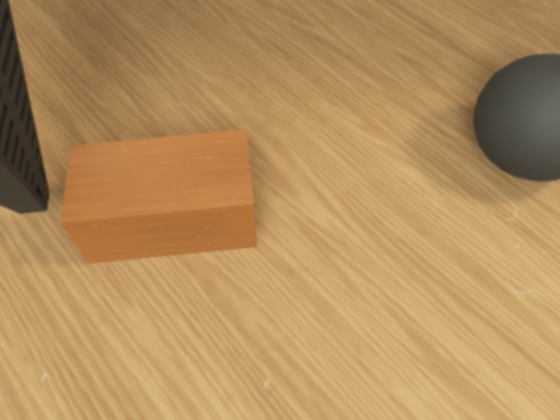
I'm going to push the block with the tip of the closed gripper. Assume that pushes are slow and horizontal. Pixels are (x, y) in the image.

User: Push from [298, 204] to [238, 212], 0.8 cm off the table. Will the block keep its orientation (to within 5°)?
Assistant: Yes
